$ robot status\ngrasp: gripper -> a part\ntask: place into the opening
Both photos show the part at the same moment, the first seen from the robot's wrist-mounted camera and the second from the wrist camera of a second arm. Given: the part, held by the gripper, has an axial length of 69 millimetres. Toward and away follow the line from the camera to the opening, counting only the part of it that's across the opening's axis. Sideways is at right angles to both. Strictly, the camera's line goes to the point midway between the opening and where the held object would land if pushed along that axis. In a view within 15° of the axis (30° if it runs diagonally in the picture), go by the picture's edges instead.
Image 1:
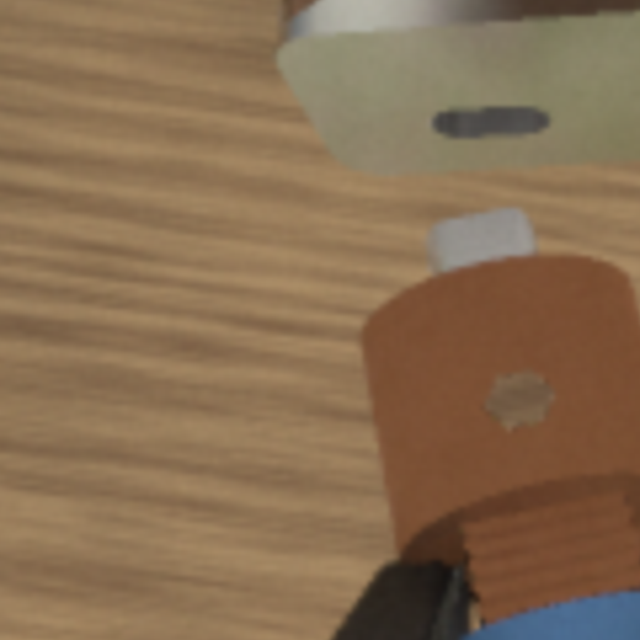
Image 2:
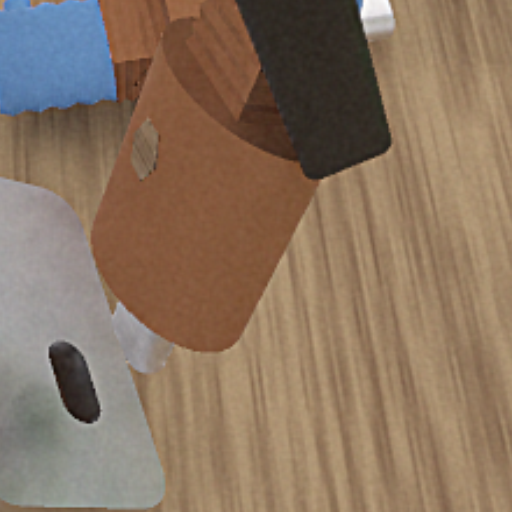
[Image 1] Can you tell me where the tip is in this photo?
(477, 229)
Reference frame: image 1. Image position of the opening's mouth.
(490, 122)
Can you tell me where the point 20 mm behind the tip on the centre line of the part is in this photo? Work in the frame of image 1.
(510, 374)
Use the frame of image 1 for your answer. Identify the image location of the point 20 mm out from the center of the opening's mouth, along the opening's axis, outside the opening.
(486, 290)
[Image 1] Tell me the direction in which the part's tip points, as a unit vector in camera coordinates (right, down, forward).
[-0.20, -0.81, 0.55]
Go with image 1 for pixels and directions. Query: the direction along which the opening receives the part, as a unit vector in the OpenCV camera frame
[0.01, -0.95, 0.30]
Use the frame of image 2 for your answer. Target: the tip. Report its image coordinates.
(136, 344)
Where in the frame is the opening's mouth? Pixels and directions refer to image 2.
(74, 381)
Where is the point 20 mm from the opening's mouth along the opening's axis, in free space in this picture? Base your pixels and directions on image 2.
(163, 303)
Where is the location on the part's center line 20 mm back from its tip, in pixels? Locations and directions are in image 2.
(188, 224)
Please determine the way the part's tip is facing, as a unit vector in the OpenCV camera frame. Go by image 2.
[-0.31, 0.69, 0.65]
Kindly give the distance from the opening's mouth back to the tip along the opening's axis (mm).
12.3 mm
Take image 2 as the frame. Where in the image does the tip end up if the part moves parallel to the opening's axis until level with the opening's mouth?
(83, 390)
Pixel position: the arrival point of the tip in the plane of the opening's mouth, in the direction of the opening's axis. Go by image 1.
(479, 127)
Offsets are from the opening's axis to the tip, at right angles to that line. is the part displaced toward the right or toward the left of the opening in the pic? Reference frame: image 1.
toward the left
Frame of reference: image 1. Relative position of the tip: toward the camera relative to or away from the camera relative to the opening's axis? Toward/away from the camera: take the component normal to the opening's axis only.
away
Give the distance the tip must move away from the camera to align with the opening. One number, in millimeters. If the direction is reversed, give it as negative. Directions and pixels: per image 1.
-1.3
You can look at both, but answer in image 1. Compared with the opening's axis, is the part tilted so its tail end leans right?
yes
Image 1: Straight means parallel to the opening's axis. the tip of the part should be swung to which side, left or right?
right
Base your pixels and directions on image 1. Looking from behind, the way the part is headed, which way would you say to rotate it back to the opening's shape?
Counterclockwise.
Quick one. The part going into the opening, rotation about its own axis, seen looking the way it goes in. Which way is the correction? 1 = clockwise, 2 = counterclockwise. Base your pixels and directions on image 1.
2
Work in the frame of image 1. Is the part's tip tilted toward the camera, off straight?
No.
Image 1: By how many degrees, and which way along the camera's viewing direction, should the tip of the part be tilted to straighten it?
17° toward the camera
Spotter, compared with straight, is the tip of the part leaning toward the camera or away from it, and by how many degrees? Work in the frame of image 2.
Away from the camera, 4°
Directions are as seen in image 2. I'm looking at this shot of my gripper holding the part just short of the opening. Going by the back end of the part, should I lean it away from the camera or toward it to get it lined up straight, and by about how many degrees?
Away from the camera, 4°
